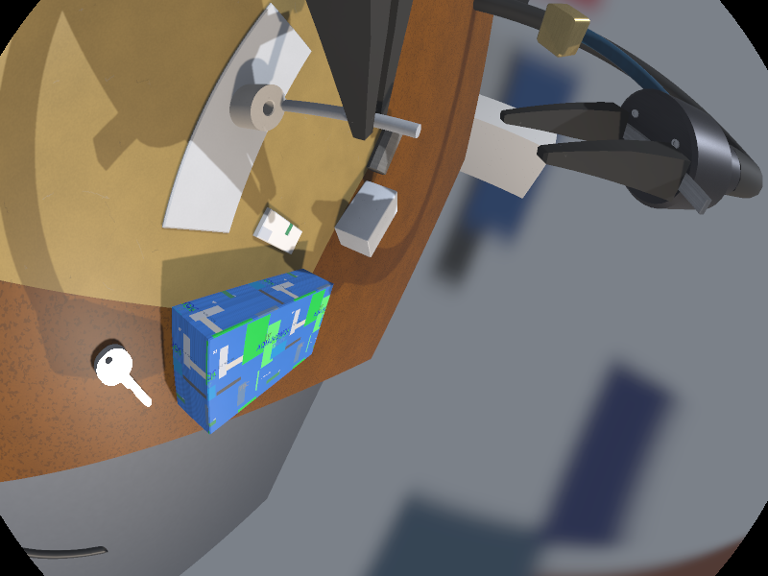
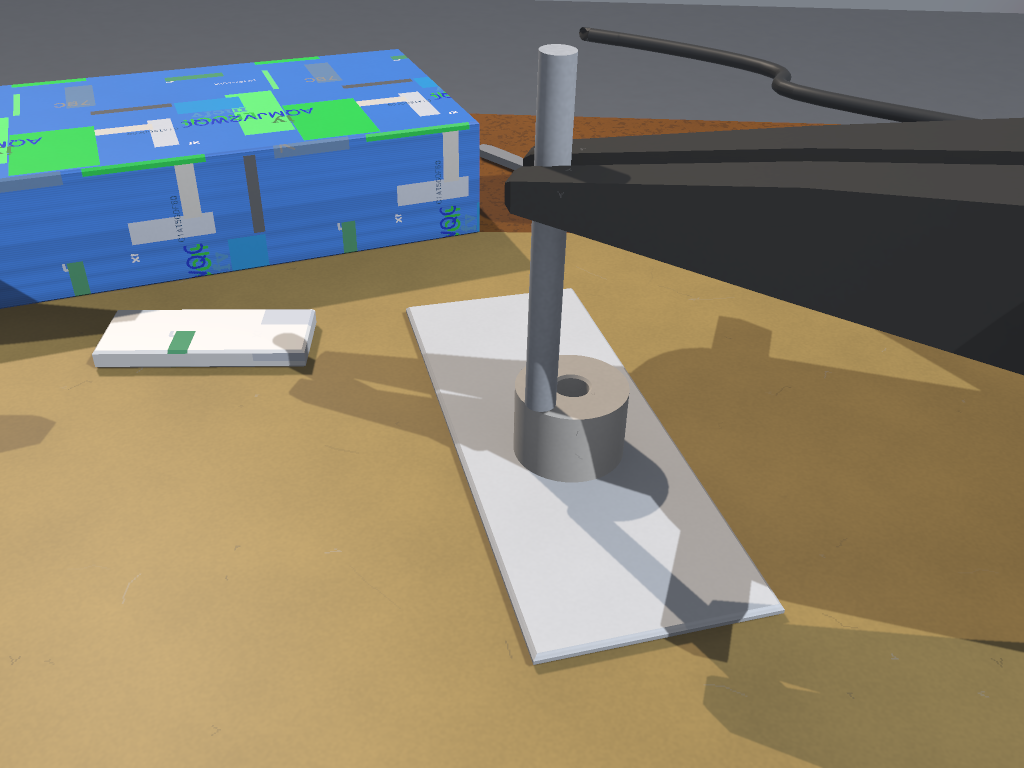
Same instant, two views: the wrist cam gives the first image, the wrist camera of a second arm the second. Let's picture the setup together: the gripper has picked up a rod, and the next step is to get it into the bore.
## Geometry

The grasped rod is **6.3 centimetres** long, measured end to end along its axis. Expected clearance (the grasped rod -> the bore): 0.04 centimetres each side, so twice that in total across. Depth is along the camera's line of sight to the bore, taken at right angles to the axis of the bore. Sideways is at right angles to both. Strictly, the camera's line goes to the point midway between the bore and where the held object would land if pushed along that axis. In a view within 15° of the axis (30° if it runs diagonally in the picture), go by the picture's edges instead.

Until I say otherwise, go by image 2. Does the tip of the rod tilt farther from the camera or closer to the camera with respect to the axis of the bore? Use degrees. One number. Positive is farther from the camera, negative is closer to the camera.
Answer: +1

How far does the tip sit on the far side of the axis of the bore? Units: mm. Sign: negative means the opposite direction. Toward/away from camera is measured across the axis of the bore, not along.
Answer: -7.7

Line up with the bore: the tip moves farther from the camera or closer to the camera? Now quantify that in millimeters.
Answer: farther, 7.7 mm
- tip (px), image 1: (285, 105)
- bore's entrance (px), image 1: (269, 107)
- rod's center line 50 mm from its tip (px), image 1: (386, 122)
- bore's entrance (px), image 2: (572, 385)
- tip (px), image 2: (540, 402)
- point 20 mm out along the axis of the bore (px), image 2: (578, 291)
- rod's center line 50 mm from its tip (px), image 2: (553, 135)
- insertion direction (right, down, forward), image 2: [-0.02, 0.83, 0.56]
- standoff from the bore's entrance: 1.2 mm
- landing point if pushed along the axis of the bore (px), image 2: (540, 407)
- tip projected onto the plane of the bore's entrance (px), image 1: (284, 105)
